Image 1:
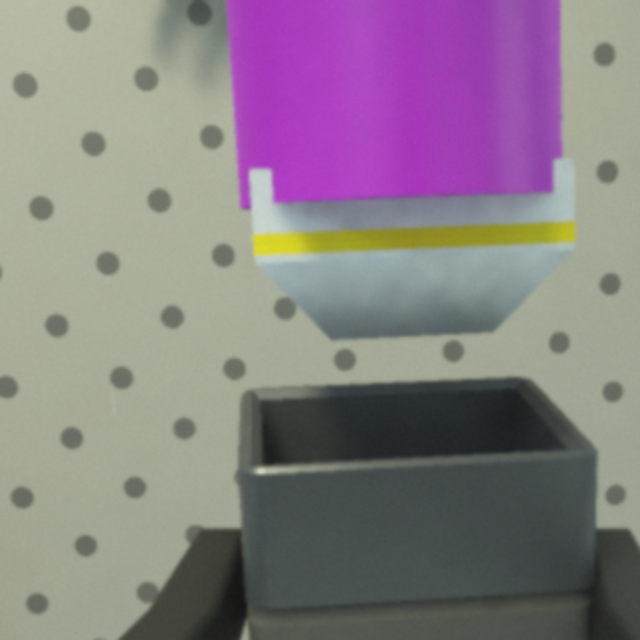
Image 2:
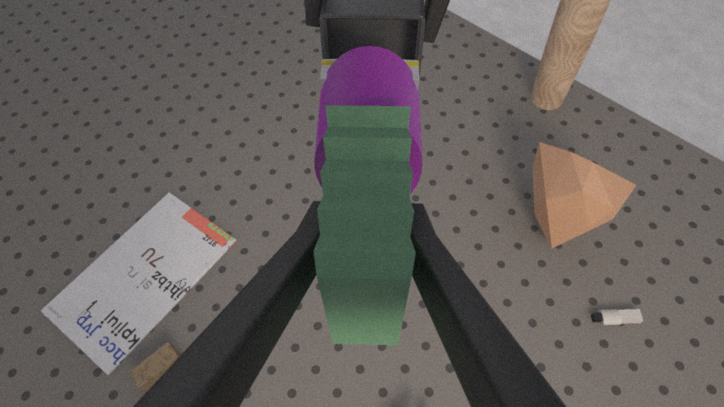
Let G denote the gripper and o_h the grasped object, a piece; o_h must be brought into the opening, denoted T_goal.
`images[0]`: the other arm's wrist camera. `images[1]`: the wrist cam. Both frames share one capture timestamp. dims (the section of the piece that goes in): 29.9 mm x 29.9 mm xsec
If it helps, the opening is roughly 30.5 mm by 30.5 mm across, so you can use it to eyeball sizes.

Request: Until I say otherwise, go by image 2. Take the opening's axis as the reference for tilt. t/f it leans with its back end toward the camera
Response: false
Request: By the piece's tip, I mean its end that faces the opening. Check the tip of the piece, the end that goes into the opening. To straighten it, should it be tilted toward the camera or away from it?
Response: Away from it
